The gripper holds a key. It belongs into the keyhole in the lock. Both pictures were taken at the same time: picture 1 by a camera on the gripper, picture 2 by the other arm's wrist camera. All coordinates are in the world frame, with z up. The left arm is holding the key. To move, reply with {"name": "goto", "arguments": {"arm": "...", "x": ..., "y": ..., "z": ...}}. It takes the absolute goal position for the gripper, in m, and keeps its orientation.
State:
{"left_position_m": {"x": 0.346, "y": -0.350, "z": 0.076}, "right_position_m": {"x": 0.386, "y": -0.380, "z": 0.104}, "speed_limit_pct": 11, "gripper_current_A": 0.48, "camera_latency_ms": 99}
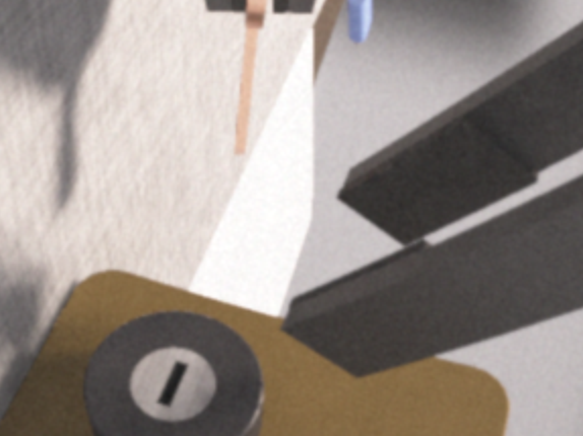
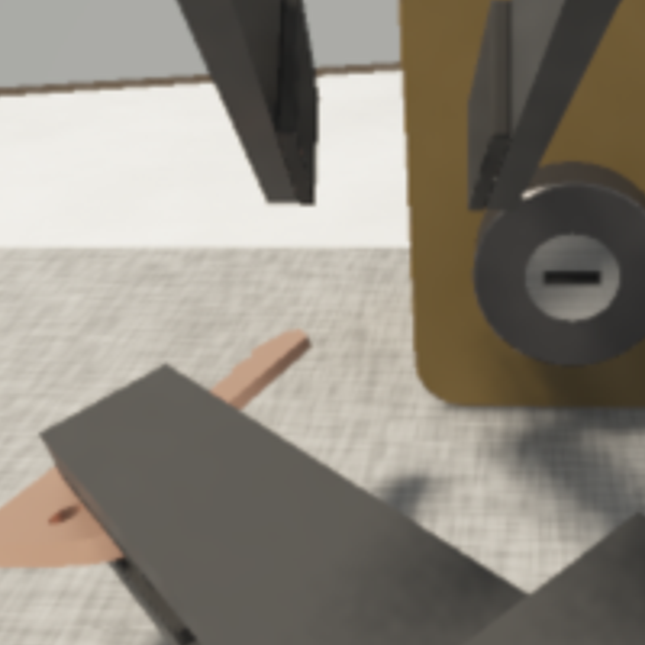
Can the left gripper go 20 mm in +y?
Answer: {"name": "goto", "arguments": {"arm": "left", "x": 0.346, "y": -0.330, "z": 0.076}}

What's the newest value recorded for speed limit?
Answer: 11%
